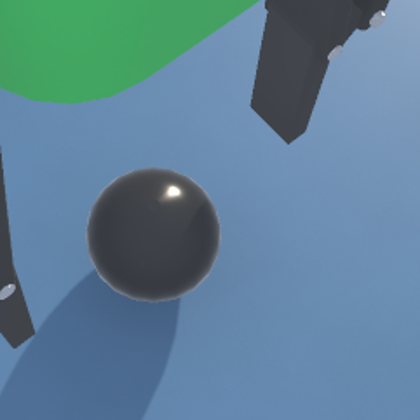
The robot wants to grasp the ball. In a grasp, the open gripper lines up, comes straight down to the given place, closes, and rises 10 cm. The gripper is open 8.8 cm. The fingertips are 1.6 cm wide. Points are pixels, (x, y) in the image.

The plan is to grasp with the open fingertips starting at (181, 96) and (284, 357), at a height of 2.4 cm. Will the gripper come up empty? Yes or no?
Yes
